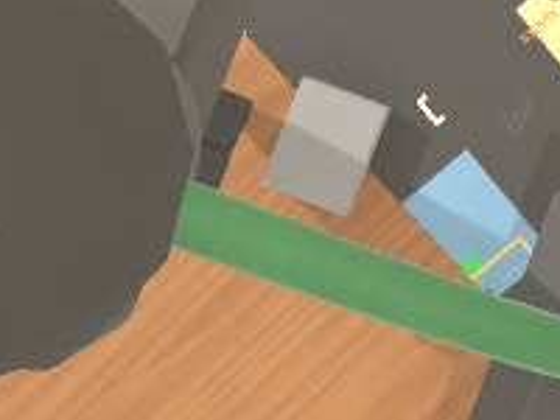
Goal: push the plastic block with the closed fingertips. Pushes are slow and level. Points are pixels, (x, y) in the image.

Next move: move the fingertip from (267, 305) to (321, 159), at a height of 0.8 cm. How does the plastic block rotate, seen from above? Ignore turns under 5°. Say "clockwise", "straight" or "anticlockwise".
straight
